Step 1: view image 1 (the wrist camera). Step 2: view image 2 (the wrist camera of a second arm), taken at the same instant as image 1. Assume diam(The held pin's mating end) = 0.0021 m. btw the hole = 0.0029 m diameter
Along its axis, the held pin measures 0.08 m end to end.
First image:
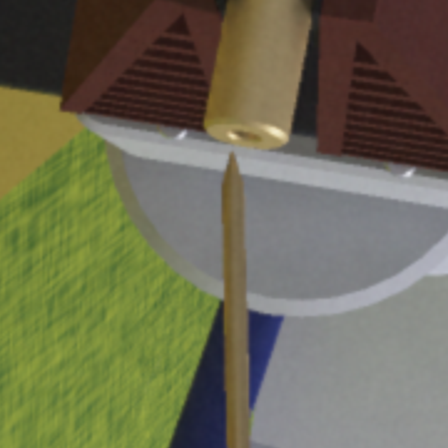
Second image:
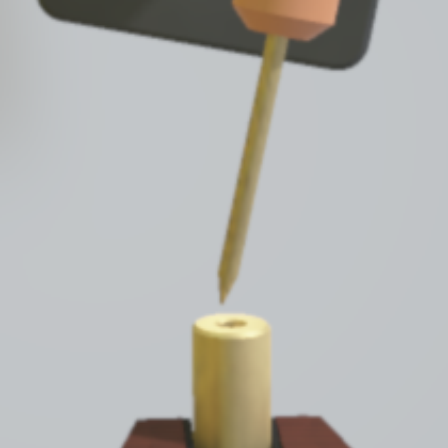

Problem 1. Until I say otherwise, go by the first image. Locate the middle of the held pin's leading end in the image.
[232, 151]
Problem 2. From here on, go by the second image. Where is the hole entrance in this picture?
[230, 323]
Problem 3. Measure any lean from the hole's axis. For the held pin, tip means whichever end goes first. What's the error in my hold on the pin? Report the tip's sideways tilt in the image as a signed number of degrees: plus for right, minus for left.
-12°
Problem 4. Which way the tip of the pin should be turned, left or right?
It should be turned to the right.
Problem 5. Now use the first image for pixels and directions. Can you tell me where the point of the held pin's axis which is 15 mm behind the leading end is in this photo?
[235, 315]
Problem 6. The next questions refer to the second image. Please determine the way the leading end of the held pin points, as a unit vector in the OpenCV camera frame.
[-0.19, 0.97, 0.14]
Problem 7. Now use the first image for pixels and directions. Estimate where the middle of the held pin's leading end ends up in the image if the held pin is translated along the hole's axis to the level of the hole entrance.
[235, 132]
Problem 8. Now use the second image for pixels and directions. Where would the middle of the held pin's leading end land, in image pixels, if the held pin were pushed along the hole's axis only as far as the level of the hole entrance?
[221, 321]
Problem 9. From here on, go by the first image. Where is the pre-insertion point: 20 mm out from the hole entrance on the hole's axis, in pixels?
[203, 350]
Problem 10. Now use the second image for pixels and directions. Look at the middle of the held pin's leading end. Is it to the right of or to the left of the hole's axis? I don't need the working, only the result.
left
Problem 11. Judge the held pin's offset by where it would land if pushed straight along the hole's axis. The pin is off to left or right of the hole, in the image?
Left
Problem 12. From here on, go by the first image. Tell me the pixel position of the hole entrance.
[244, 136]
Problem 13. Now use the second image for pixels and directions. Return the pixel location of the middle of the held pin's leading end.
[221, 304]
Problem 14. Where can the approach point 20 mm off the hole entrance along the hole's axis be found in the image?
[229, 124]
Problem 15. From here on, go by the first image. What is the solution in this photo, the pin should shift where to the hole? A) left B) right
B
